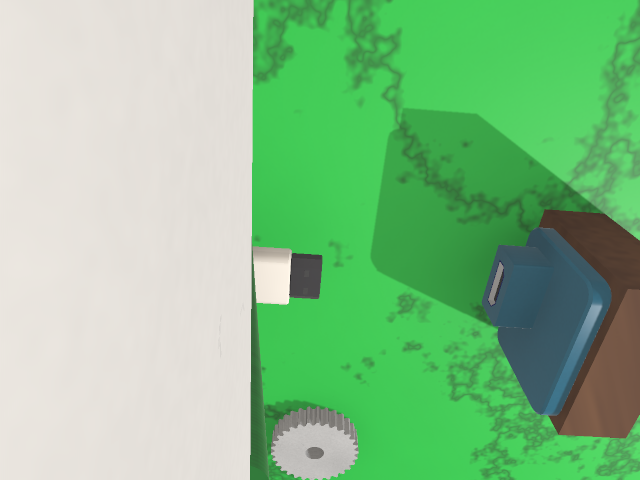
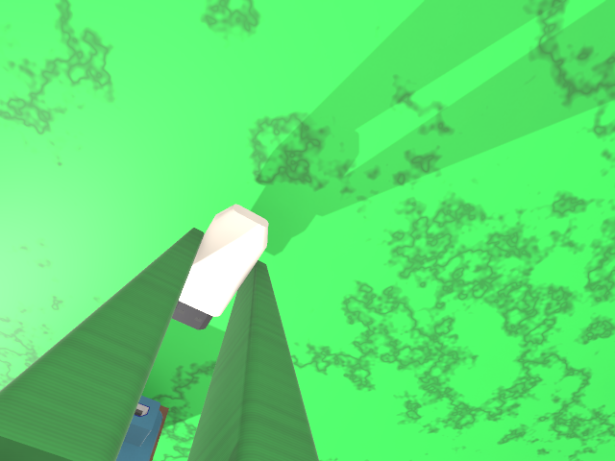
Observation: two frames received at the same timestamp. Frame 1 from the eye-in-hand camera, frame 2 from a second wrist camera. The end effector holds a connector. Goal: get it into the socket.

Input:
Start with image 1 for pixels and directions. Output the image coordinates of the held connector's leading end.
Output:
[320, 279]
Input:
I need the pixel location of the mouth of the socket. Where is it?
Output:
[496, 285]
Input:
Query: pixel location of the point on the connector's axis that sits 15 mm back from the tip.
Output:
[269, 275]
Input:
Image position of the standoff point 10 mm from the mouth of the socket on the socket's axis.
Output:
[464, 283]
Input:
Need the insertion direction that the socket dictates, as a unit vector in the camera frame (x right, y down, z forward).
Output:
[1.00, 0.07, 0.03]
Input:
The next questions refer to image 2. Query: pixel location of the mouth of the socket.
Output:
[129, 406]
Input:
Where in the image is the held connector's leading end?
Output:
[185, 319]
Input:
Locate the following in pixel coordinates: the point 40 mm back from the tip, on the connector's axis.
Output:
[242, 229]
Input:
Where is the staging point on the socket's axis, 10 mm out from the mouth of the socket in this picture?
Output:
[139, 391]
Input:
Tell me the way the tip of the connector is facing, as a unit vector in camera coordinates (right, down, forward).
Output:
[-0.53, 0.74, 0.41]
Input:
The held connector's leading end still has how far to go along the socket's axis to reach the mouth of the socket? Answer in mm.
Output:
54 mm
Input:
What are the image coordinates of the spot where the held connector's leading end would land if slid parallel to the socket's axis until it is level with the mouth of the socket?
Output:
[126, 413]
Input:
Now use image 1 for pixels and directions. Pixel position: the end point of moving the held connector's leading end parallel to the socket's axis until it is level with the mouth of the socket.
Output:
[500, 291]
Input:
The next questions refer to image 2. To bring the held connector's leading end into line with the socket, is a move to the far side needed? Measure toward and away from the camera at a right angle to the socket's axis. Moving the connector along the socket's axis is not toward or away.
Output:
Yes
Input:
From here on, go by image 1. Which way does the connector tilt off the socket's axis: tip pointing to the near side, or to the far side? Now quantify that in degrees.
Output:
0°
